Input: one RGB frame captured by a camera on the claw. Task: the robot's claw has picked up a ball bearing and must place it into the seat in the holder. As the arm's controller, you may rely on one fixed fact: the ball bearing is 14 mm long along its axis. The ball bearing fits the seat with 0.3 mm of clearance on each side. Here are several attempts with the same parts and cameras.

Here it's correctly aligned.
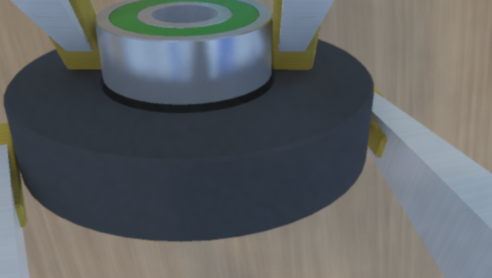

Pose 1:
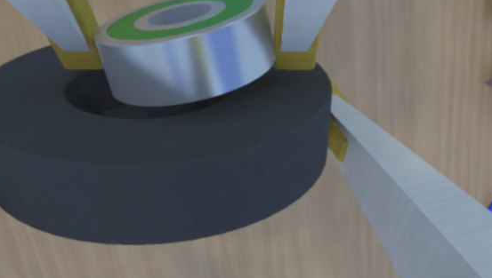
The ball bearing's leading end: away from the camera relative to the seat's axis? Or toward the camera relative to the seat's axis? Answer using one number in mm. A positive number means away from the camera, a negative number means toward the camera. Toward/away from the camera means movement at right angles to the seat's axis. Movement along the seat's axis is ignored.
-3.2
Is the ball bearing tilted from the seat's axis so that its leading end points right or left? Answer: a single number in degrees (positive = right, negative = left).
10
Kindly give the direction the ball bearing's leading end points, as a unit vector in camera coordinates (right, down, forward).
[0.18, 0.84, 0.52]

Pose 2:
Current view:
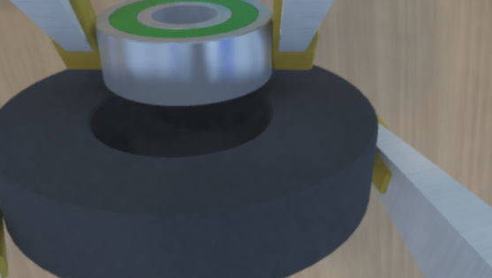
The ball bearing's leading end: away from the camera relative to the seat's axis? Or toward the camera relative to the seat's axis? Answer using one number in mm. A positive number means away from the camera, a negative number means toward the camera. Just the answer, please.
11.9
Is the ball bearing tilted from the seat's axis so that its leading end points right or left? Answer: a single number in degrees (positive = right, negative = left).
1
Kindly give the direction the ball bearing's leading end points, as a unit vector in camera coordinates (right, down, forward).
[0.01, 0.84, 0.54]

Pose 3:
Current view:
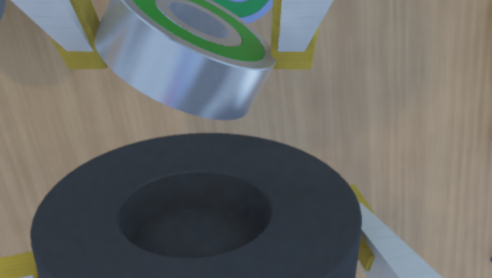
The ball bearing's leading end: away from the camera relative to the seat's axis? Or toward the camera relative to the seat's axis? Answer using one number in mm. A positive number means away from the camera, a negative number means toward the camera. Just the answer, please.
4.7
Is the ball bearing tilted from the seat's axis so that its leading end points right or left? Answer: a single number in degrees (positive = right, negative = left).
-27
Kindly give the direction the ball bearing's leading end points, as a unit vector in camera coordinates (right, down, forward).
[-0.46, 0.75, 0.48]

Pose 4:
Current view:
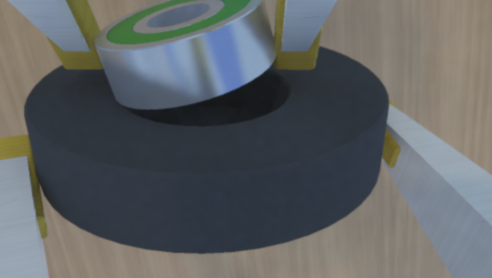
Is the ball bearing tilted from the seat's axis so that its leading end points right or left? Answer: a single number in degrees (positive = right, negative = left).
13
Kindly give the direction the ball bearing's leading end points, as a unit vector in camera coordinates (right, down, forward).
[0.23, 0.82, 0.52]

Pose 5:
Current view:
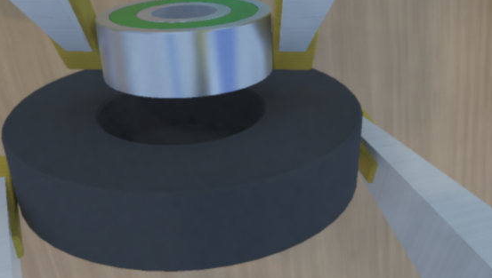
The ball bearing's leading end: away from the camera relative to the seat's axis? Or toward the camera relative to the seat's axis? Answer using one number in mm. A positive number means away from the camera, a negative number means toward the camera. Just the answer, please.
0.1
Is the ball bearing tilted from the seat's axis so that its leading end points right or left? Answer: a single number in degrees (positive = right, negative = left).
1
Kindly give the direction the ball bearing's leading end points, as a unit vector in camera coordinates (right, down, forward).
[0.03, 0.88, 0.48]
